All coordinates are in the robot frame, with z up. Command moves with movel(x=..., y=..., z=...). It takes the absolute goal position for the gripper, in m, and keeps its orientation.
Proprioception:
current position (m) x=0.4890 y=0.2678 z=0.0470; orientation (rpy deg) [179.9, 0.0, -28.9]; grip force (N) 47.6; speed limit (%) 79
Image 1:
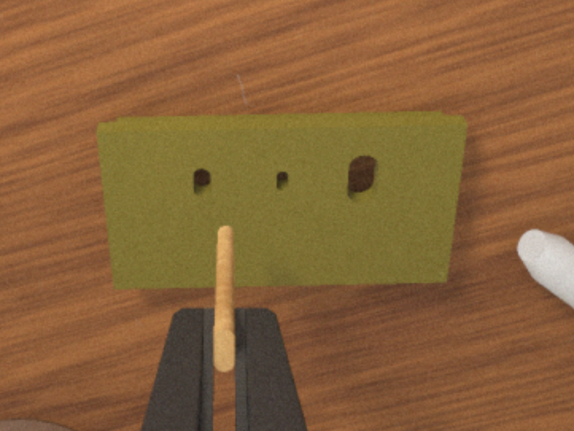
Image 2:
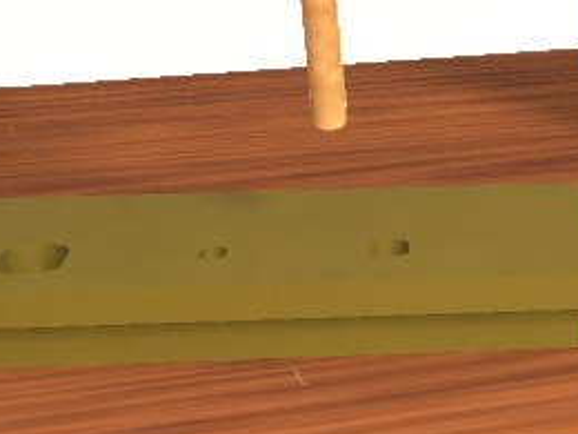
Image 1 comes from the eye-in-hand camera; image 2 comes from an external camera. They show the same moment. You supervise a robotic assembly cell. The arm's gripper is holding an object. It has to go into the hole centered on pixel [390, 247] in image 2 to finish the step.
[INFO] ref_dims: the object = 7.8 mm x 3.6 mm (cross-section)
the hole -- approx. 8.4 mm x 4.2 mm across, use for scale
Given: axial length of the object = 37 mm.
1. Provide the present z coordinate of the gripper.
0.0470
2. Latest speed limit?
79%
